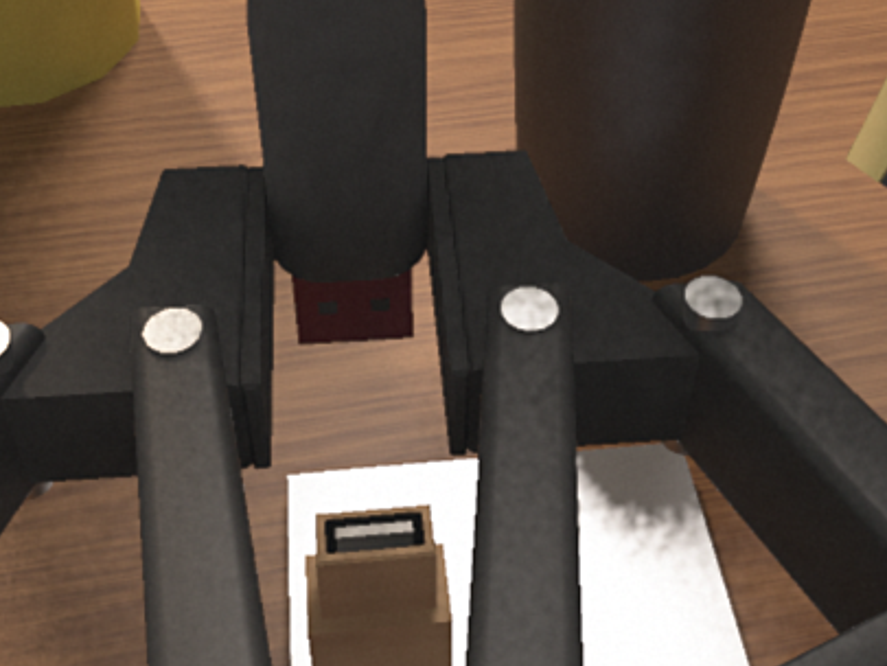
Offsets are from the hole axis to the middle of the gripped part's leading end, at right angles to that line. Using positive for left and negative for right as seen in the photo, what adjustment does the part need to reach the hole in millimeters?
-0.9 mm
